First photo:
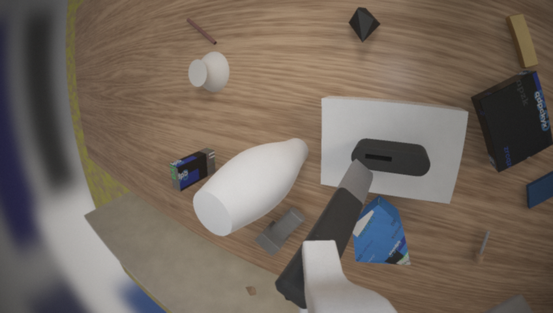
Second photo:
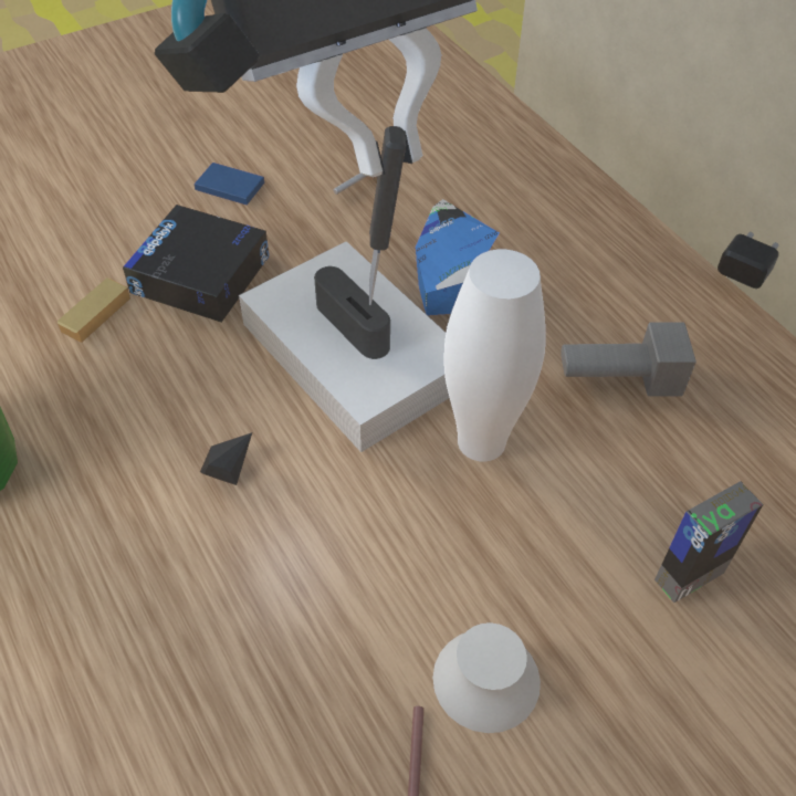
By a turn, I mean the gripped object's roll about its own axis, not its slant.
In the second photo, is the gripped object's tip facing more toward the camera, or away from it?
Away
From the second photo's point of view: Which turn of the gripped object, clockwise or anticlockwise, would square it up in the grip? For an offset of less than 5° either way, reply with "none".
Anticlockwise
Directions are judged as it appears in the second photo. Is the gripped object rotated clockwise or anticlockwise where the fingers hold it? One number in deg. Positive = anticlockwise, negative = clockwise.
-31
